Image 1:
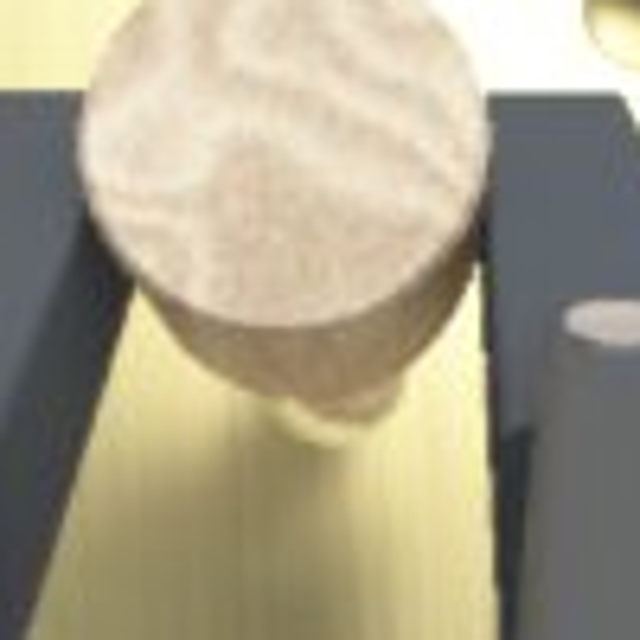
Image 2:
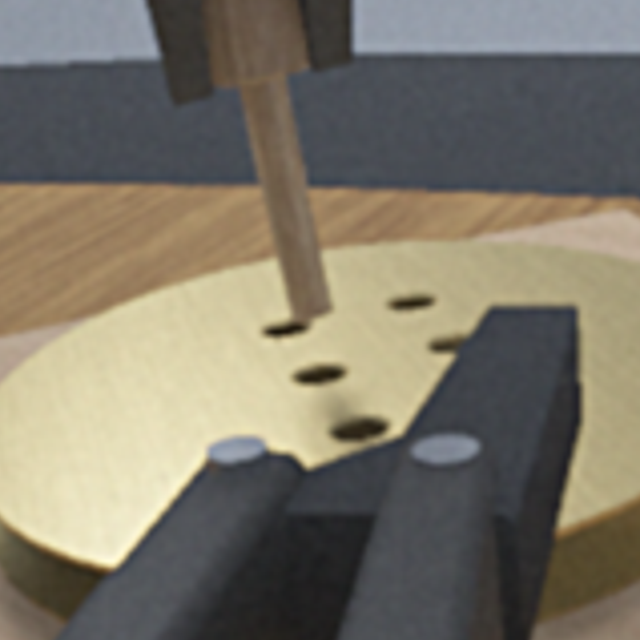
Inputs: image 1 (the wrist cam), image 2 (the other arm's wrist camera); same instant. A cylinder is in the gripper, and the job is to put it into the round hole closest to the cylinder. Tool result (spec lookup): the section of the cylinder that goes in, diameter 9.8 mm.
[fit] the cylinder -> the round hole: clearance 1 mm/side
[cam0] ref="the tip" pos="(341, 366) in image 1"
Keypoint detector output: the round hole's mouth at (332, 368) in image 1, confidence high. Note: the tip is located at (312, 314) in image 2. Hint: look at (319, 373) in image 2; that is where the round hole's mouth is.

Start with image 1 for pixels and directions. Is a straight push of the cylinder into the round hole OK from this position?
No. Swing the cylinder's back end 5° to the right and 4° toward the bottom of the picture, pivoting on its tip. Shift the cylinder 1.0 mm toward the top of the picture. Then push it straight in.
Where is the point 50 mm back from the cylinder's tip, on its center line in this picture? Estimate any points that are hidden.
(311, 245)
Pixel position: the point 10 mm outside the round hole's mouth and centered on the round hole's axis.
(337, 359)
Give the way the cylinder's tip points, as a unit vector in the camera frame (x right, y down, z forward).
[0.00, 0.22, 0.98]
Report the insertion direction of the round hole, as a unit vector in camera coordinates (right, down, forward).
[-0.08, 0.14, 0.99]
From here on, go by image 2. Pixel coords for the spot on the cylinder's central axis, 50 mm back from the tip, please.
(264, 91)
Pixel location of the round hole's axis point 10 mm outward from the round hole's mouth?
(314, 332)
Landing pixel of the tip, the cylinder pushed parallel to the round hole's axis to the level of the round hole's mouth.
(320, 375)
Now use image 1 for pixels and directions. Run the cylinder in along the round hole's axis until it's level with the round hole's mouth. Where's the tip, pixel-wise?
(333, 379)
